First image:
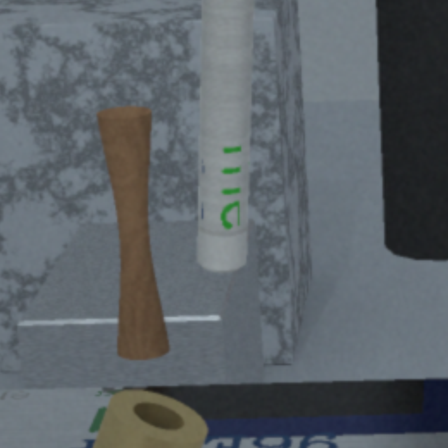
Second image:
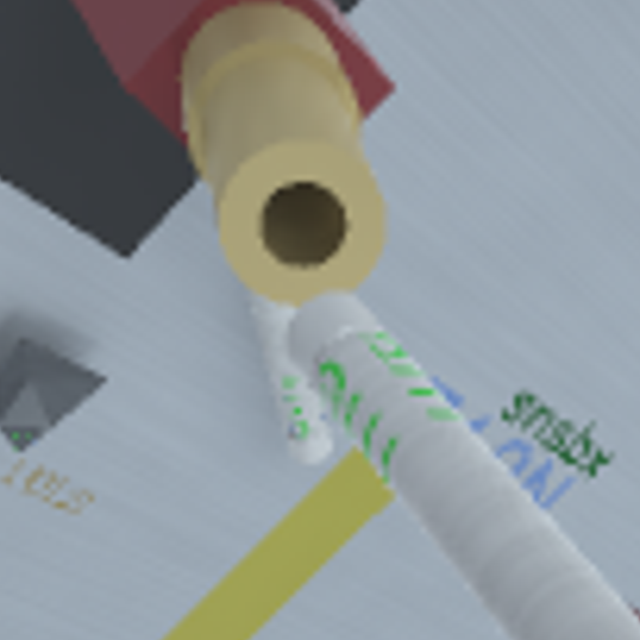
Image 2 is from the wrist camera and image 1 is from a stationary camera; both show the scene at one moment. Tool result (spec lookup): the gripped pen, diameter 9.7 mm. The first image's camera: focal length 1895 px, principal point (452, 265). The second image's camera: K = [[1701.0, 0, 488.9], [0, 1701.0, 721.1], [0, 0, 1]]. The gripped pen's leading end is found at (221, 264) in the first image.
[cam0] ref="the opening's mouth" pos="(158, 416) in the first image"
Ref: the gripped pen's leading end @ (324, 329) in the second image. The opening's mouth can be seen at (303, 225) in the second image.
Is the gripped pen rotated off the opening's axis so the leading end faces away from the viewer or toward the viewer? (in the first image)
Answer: Away

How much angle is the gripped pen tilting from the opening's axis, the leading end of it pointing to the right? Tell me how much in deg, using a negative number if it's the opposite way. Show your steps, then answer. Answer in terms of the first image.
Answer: Leading end at (221, 264)
50 mm back along its center line: (227, 22)
If it were straight, that would be at (308, 33)
The difference has a component of 78.9 px to the left
At about 5.34 px/mm, that's 78.9 / 5.34 = 14.8 mm
Its tail end leans asin(14.8 / 50) = 17° that way, so its leading end points to the right
Answer: 17
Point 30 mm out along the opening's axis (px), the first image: (207, 286)
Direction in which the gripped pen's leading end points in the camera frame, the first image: [-0.07, 0.91, 0.42]
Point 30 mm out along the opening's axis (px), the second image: (330, 315)
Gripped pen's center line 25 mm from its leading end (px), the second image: (424, 450)
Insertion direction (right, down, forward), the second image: [-0.19, -0.56, 0.81]
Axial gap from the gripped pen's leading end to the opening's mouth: 35.2 mm
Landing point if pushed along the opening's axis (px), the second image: (293, 221)
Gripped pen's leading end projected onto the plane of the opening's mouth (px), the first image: (165, 417)
